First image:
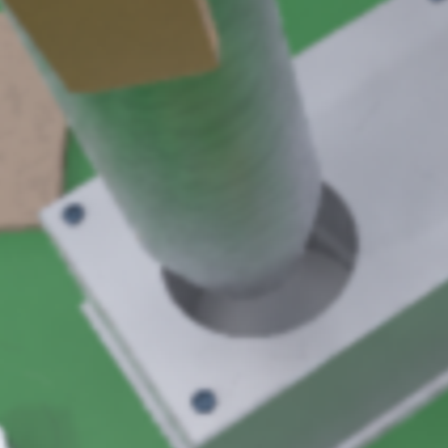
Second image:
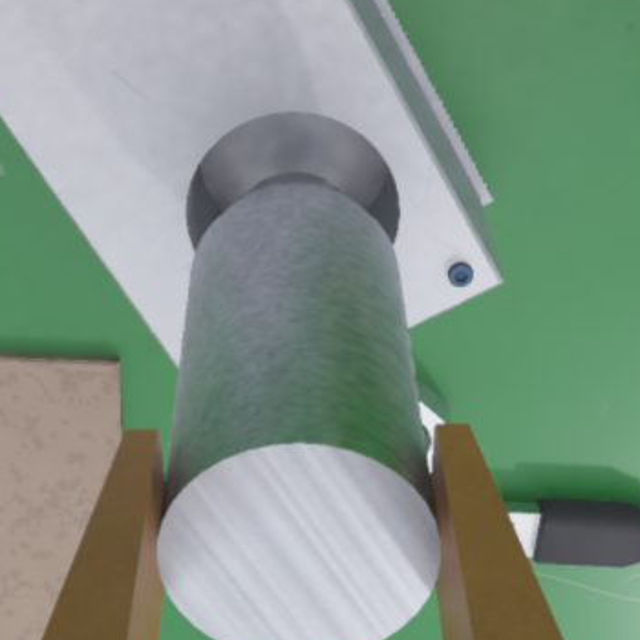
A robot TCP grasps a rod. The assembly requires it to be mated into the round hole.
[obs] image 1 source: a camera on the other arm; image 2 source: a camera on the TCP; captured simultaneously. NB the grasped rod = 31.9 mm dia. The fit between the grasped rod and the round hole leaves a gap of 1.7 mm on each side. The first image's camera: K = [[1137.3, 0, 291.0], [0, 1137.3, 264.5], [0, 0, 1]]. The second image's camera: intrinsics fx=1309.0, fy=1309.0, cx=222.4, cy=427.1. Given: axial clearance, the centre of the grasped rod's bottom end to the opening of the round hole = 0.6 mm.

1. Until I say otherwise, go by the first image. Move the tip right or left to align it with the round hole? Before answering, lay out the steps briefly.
Tip at [247, 249], round hole at [258, 248]
Gap along the axis ≈ 0.6 mm
Pushed straight in, it lands at [248, 250]
Its miss has a component of 10.5 px left
Scale that way ≈ 5.73 px/mm
Offset = 10.5 / 5.73 = 1.8 mm
=> Right
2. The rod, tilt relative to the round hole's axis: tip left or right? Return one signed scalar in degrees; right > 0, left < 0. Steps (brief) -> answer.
Tip at [247, 249]
30 mm back along its center line: [207, 152]
If it were straight, that would be at [215, 148]
The difference has a component of 9.3 px left
At about 6.6 px/mm, that's 9.3 / 6.6 = 1.4 mm
Its rear end leans asin(1.4 / 30) = 3° that way, so its tip points right
=> 3
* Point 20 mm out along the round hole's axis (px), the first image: [239, 184]
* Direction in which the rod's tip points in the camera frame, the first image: [0.17, 0.48, 0.86]
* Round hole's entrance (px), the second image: [292, 215]
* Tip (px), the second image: [293, 227]
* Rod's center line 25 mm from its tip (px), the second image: [294, 302]
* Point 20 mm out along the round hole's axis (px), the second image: [290, 268]
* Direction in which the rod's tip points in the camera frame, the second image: [0.04, -0.57, 0.82]
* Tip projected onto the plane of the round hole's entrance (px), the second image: [293, 226]
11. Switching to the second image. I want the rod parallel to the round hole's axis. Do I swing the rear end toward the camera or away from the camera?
Toward
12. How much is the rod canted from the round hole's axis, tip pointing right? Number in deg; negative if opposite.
-1
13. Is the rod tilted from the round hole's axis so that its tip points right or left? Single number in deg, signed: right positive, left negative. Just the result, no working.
-1
